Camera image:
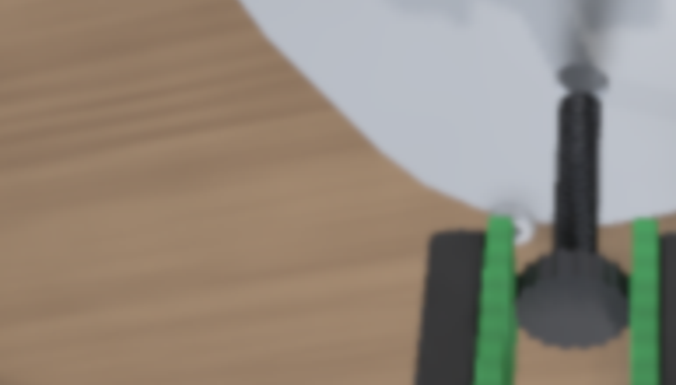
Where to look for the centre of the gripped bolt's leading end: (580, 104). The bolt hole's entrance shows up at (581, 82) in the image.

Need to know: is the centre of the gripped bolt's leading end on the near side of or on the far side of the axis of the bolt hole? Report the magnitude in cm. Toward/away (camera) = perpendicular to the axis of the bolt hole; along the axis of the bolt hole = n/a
0.01 cm to the far side

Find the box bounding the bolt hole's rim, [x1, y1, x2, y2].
[557, 66, 605, 98]

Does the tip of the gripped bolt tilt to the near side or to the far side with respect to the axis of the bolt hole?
far side

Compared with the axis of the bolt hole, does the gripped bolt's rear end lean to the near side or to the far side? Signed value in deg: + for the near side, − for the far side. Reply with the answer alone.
+4

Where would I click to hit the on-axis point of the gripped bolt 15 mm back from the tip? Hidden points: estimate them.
(575, 234)

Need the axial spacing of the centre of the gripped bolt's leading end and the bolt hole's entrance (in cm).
0.25

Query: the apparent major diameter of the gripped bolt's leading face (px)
44

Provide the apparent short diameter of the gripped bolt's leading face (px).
31

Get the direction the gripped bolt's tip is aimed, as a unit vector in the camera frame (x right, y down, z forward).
[0.01, -0.74, 0.67]

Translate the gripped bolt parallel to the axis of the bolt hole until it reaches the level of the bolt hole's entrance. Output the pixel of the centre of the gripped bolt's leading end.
(582, 83)
